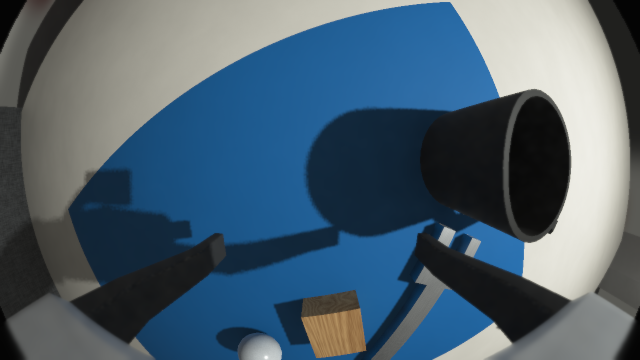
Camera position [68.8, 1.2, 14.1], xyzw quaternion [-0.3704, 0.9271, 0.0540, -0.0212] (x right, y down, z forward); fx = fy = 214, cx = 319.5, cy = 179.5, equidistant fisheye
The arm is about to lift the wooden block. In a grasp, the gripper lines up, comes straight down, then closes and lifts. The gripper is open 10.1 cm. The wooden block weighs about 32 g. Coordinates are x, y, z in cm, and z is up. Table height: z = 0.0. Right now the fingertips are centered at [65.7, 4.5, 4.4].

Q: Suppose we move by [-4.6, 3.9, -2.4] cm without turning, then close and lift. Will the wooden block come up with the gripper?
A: No.

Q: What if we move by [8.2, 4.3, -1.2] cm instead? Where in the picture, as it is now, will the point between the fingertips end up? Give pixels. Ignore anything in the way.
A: [175, 192]
